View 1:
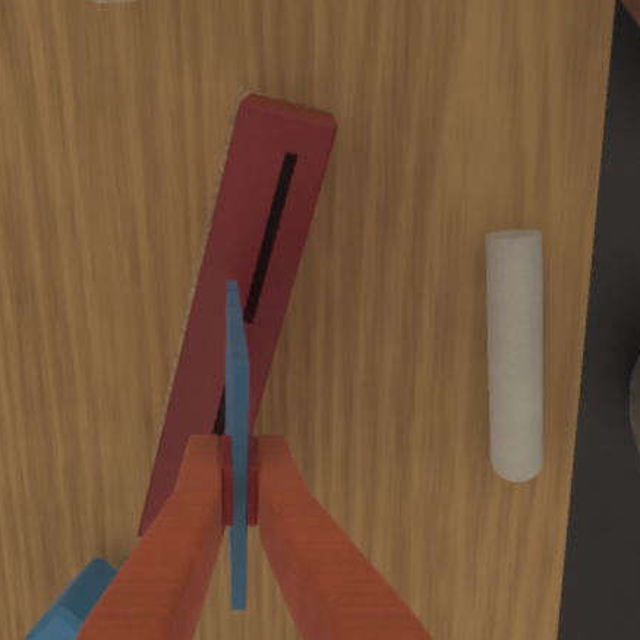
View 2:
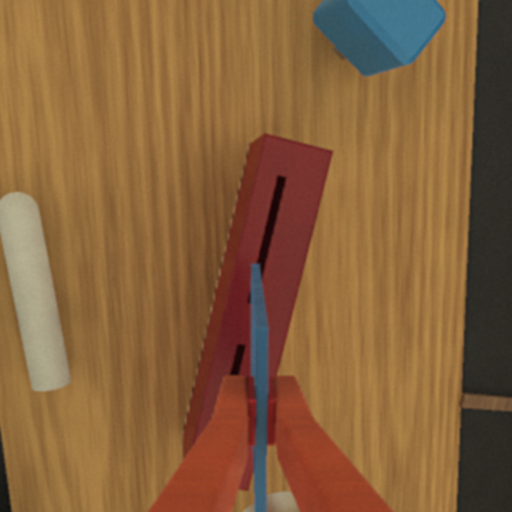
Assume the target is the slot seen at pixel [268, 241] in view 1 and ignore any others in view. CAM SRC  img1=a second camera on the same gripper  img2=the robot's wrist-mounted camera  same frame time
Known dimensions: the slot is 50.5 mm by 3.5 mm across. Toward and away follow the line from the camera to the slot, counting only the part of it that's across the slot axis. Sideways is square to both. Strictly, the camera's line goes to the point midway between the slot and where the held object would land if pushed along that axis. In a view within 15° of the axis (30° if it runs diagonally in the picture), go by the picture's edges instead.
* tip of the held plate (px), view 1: x=230, y=367
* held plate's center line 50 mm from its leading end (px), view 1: x=235, y=429
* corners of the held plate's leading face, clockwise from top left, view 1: x=226, y=280, x=236, y=280, x=235, y=450, x=225, y=450
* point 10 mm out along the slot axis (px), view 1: x=266, y=249
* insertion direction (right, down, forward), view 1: [0.10, -0.34, 0.94]
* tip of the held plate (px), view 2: x=254, y=329
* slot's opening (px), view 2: x=227, y=404
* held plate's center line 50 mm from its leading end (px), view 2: x=258, y=377
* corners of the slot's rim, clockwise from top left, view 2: x=237, y=343, x=246, y=345, x=217, y=463, x=209, y=461
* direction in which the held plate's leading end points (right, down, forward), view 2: [0.00, -0.26, 0.97]
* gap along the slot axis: 13.2 mm
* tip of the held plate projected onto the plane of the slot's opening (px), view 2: x=250, y=322
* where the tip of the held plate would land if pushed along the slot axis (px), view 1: x=234, y=351
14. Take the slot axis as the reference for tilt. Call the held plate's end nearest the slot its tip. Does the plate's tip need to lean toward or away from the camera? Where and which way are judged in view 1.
It needs to lean toward the camera.
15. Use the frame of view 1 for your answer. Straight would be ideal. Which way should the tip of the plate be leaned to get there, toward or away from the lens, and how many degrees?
Toward the lens, 6°
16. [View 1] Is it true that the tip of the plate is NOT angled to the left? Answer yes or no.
no
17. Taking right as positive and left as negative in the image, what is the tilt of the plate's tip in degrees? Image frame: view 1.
-5°
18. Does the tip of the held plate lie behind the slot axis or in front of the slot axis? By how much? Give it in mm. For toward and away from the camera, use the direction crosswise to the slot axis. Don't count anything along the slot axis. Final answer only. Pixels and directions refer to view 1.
behind, 34.6 mm
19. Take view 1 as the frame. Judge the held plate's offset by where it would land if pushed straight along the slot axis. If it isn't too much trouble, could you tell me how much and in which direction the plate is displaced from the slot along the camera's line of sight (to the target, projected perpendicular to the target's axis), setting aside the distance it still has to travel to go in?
34.6 mm away from the camera
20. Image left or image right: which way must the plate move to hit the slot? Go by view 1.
Image right
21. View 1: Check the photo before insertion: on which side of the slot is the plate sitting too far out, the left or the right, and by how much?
The left, 2.9 mm
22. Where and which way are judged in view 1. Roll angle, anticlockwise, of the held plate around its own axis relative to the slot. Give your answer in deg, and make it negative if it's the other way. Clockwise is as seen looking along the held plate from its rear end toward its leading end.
+14
